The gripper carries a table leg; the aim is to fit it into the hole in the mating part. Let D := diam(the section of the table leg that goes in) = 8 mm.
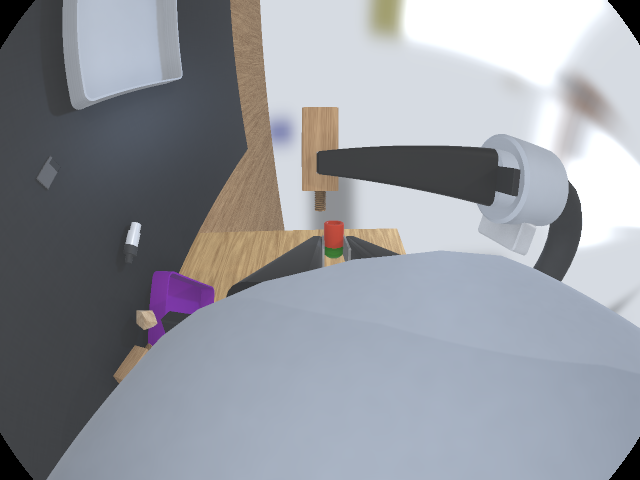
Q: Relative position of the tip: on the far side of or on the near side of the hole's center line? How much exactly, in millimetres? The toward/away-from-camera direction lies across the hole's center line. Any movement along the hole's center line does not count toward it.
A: Hard to tell from this view: somewhere between 1.0 mm to the near side and 10.0 mm to the far side. A closer look or another angle would help.
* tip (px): (320, 210)
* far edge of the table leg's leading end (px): (320, 208)
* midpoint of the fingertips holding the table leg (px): (316, 162)
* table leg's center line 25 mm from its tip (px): (320, 173)
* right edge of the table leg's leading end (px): (325, 210)
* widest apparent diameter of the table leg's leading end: 11 px
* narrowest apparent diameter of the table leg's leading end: 2 px
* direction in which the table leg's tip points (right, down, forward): [0.00, 0.94, 0.34]
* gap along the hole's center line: 7.8 mm
